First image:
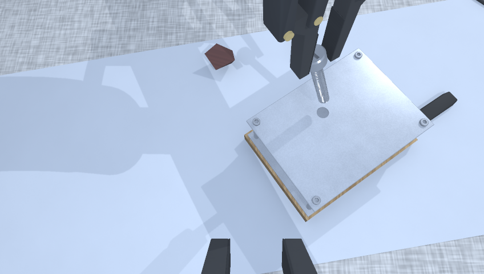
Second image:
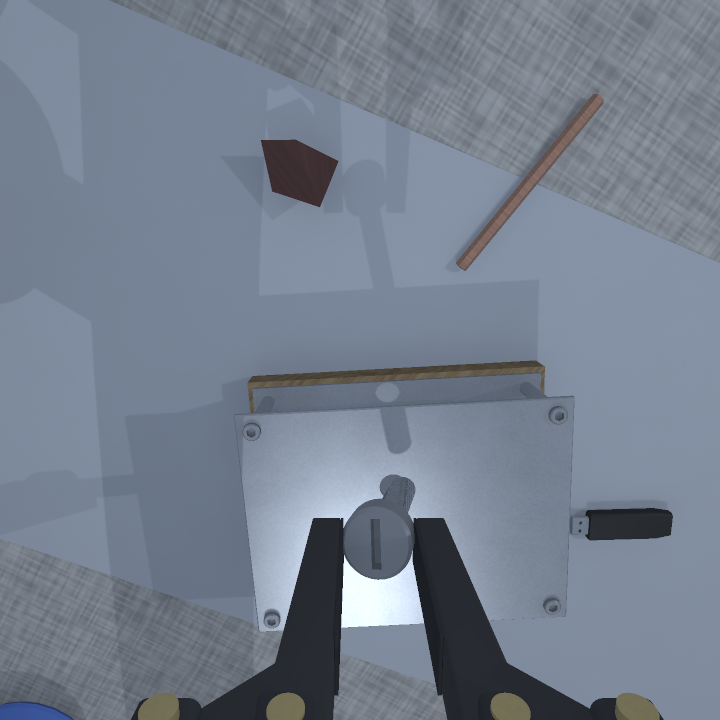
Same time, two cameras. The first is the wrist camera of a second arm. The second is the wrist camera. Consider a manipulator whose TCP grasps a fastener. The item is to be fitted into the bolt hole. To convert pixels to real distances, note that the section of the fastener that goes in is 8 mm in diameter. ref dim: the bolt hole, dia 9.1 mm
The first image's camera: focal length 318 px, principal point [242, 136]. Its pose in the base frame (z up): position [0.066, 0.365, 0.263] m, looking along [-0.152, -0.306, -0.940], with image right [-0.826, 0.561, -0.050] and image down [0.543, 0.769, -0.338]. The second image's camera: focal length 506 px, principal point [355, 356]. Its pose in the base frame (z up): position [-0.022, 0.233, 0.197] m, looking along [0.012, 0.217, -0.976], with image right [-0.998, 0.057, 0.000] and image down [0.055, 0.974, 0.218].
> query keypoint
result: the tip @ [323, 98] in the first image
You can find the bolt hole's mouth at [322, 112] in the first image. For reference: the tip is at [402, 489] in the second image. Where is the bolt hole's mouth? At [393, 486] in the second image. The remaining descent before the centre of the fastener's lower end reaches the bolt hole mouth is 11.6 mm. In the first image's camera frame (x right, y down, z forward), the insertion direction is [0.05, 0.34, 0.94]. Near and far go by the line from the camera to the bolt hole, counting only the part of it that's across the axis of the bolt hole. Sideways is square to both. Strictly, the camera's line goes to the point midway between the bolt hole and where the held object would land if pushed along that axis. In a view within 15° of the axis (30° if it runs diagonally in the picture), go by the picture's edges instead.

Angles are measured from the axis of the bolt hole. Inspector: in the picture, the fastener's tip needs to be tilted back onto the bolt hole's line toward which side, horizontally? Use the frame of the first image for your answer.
Left

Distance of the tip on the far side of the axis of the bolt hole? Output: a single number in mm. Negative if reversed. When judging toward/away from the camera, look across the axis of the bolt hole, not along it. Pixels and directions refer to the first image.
4.5

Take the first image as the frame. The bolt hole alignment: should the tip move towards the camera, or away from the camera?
Towards
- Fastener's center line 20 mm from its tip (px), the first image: [320, 83]
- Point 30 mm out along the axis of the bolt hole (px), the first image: [331, 93]
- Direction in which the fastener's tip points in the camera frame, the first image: [0.34, 0.42, 0.84]
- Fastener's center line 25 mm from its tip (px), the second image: [392, 510]
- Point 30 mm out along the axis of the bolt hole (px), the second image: [401, 538]
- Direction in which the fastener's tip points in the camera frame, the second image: [0.20, 0.03, 0.98]
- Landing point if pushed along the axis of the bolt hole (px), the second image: [399, 472]
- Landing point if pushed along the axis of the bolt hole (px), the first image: [320, 105]

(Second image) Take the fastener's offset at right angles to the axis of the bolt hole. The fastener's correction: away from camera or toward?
Away from the camera.

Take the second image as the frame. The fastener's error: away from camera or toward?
Toward the camera.

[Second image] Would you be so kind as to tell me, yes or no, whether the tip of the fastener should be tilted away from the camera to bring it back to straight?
No

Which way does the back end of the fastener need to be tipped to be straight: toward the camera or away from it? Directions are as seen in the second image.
The back end needs to be tipped away from the camera.
